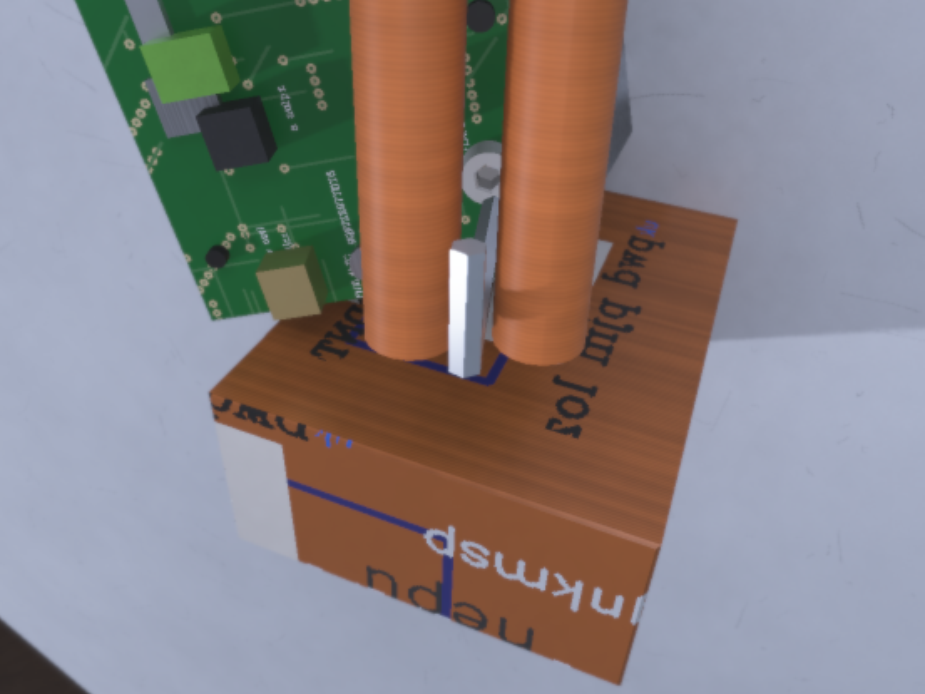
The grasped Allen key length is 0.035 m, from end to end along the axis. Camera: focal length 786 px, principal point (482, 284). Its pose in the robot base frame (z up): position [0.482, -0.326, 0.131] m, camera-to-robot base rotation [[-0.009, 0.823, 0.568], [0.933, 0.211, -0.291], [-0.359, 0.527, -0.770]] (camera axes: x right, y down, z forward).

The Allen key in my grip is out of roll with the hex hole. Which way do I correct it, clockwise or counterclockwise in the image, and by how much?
Counterclockwise, by 12.7°.

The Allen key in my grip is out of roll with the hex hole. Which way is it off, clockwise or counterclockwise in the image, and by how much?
Clockwise, by 12.7°.

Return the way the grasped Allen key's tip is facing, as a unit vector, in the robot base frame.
[0.06, -0.27, -0.96]

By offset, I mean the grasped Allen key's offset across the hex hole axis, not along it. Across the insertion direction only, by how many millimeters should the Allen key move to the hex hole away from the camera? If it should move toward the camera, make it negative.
+2.4 mm

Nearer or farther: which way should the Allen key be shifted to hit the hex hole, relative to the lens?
Farther

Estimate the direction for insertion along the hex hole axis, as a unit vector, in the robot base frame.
[0.07, -0.34, -0.94]

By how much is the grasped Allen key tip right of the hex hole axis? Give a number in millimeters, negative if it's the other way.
0.8

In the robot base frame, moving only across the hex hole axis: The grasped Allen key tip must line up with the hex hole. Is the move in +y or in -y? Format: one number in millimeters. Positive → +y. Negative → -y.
-0.7

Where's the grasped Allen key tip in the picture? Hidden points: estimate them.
(493, 206)

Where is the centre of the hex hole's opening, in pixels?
(488, 179)

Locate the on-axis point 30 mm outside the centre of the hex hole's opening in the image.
(486, 278)

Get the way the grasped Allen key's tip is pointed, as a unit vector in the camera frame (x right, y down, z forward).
[0.09, -0.51, 0.86]

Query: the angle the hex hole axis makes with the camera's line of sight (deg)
22.8

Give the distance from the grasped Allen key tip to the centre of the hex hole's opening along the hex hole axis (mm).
15.1

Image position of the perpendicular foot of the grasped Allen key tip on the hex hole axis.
(487, 222)

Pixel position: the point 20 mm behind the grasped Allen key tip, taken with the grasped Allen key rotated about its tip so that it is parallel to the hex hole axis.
(493, 282)

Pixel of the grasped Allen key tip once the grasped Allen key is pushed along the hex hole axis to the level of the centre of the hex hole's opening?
(494, 164)

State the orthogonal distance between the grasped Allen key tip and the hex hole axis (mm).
2.5
